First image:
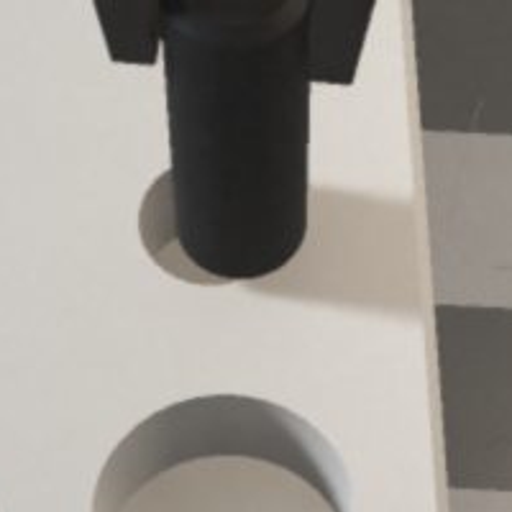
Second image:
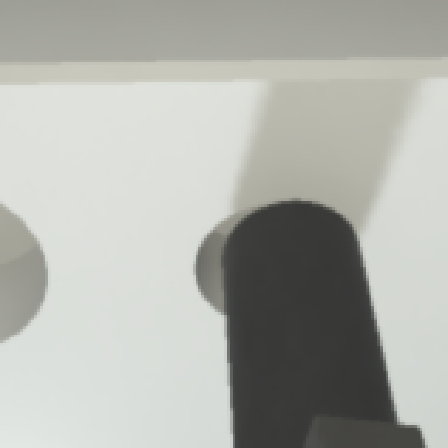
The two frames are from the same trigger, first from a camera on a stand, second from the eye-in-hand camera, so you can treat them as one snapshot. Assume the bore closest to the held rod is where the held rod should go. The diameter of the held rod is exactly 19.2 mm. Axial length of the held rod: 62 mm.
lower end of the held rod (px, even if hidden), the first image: [241, 228]
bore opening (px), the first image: [212, 219]
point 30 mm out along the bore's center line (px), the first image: [207, 107]
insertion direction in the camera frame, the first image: [0.04, 0.36, 0.93]
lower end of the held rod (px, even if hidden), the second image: [289, 249]
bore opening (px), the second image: [271, 268]
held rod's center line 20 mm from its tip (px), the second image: [302, 344]
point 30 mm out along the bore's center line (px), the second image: [288, 417]
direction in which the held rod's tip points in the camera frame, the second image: [0.00, -0.63, 0.78]
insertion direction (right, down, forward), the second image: [0.00, -0.63, 0.78]
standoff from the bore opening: 1 mm
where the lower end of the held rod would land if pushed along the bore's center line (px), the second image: [289, 244]
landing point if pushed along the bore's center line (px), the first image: [241, 232]
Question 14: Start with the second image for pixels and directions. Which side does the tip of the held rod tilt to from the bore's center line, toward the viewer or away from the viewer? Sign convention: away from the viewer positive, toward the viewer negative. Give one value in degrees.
0
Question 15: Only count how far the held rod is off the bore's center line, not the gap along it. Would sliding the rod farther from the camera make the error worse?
No
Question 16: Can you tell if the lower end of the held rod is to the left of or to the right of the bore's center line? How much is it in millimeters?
3 mm right
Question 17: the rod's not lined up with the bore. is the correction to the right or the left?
to the left
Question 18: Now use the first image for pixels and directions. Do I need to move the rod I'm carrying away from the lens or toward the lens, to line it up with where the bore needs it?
I need to move it away from the lens.
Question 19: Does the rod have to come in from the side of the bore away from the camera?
No
